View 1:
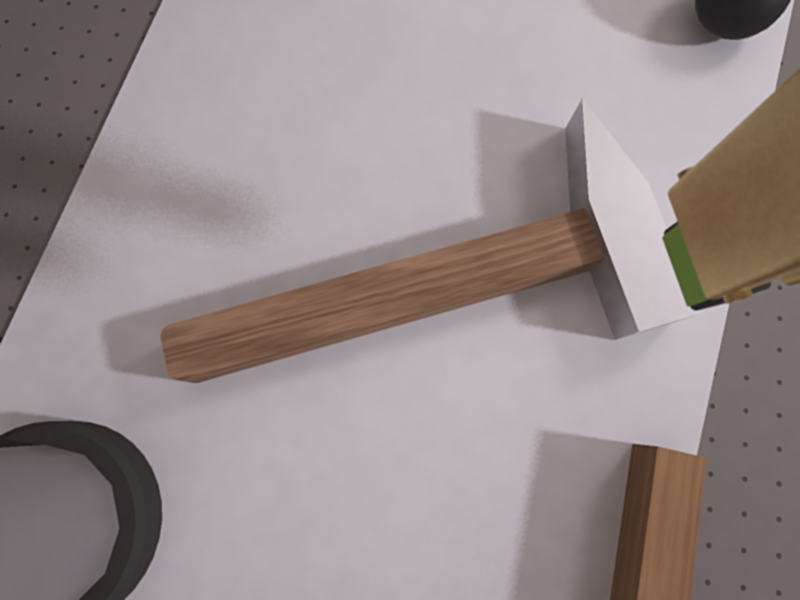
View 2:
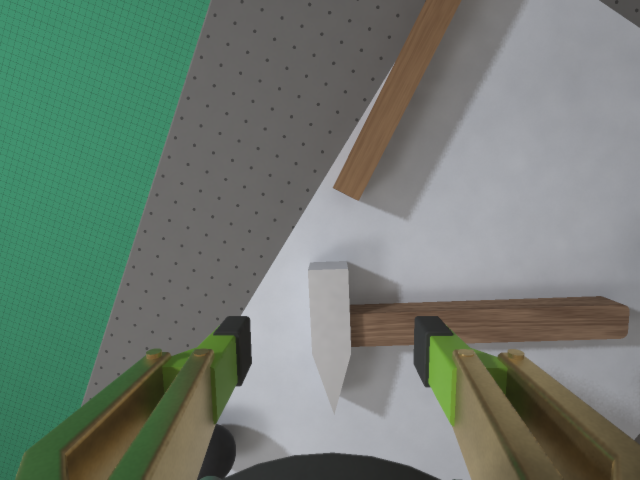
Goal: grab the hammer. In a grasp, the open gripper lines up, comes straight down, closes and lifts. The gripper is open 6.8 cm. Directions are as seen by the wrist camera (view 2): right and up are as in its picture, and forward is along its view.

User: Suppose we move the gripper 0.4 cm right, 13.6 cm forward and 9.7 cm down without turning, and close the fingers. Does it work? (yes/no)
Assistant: no
